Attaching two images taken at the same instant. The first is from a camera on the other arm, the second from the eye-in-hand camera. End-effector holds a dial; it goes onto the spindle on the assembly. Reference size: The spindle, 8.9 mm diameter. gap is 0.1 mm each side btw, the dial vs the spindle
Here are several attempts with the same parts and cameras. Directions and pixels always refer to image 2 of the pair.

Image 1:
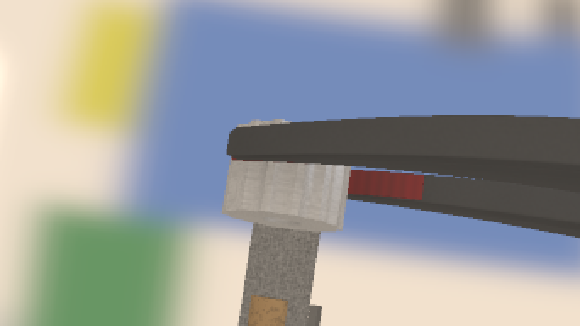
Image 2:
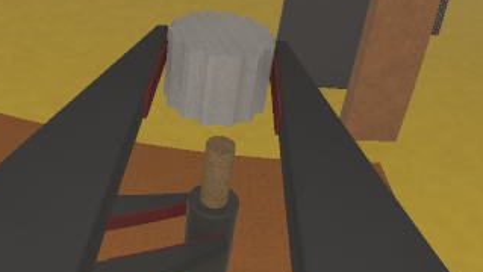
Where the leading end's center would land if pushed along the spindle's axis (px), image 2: (208, 146)
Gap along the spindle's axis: 18.0 mm

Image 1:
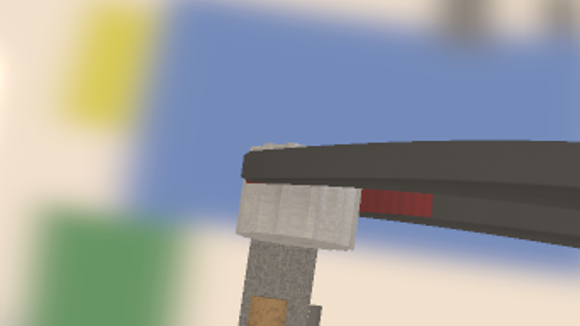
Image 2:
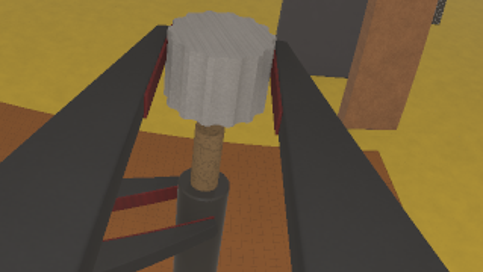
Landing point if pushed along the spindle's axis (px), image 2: (210, 135)
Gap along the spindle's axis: 14.0 mm
